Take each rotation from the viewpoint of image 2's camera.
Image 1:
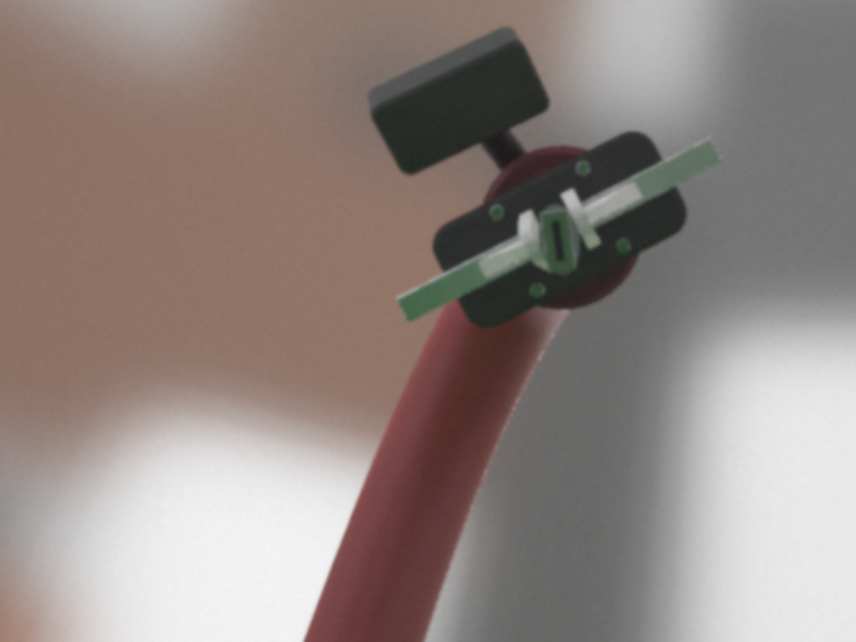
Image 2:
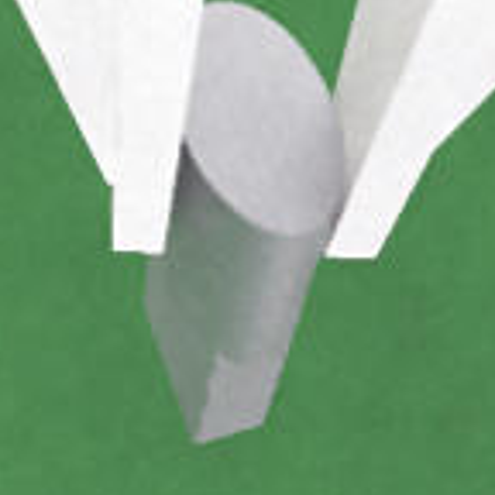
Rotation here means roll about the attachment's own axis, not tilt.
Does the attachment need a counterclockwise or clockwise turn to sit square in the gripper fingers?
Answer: clockwise
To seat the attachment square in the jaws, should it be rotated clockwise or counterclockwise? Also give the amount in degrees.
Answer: 19° clockwise
